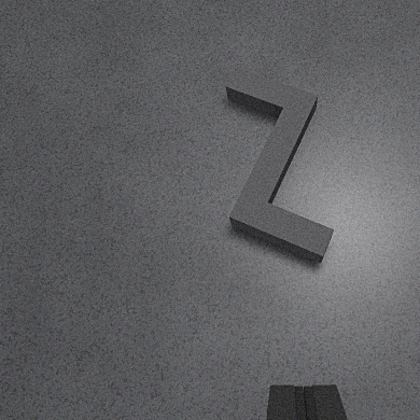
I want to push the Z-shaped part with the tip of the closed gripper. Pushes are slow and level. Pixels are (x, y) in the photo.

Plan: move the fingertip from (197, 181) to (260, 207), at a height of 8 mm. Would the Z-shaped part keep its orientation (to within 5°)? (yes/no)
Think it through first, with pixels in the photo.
In the photo, it goes mostly right.
The center of mass is at (275, 158).
The push's line passes below the center of mass.
Pushing right, below the center of mass, turns it counterclockwise.
Answer: no
